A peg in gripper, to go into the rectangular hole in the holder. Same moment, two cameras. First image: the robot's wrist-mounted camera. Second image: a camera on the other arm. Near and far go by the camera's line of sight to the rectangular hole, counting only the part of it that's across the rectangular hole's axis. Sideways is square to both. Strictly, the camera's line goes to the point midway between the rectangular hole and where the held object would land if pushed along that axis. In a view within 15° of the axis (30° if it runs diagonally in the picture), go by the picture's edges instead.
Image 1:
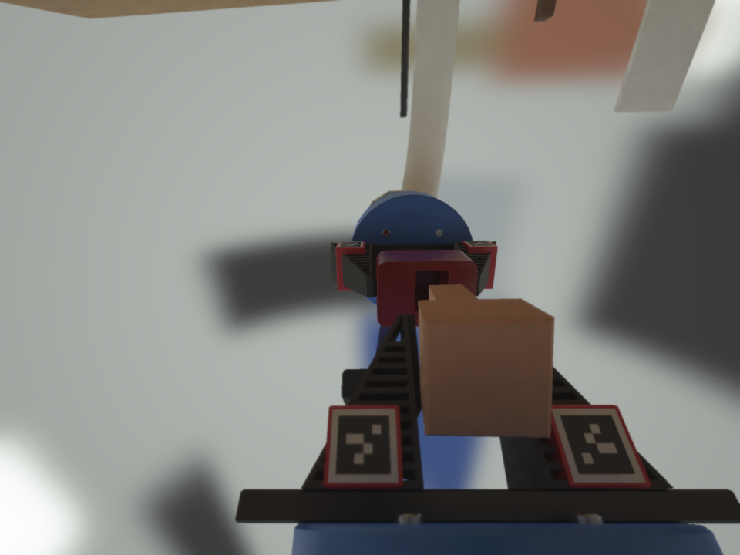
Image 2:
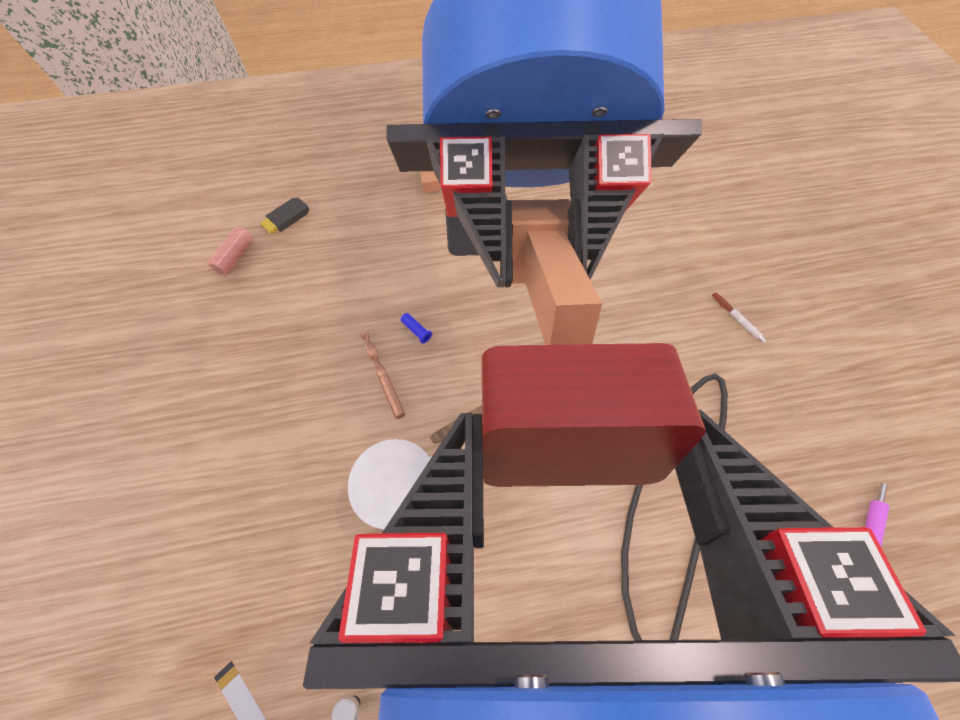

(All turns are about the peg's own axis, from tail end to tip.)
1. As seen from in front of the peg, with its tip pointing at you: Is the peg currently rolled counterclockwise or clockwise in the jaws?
clockwise

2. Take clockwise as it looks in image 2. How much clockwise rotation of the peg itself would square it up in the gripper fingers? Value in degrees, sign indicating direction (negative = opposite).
-1.8
